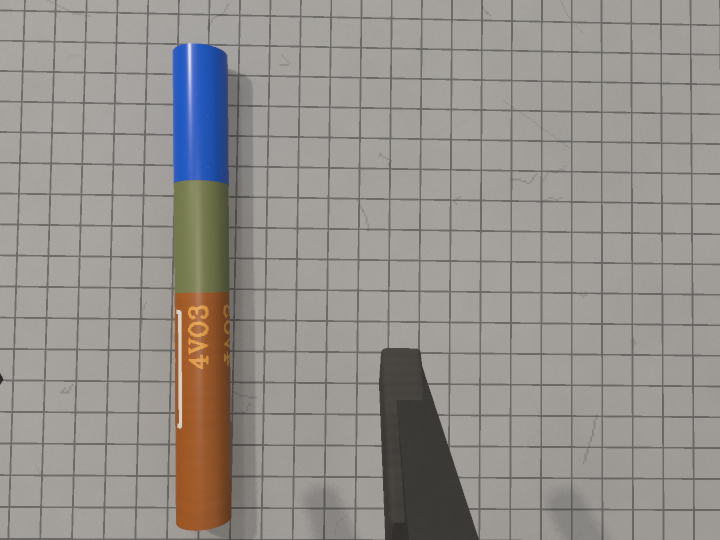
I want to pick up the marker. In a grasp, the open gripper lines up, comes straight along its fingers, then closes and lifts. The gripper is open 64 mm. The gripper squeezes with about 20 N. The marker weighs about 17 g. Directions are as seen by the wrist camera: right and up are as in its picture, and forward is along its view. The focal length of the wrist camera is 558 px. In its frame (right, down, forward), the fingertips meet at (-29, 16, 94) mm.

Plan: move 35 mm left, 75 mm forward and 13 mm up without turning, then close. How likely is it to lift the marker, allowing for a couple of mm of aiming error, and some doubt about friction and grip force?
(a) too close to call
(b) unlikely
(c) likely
c

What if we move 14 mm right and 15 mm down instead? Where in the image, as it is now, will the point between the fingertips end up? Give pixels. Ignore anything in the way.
(269, 455)

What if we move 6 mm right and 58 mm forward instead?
(275, 327)

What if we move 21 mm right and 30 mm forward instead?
(325, 340)

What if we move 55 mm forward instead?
(252, 328)

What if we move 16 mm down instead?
(189, 459)

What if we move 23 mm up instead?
(189, 228)

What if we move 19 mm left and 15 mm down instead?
(77, 452)
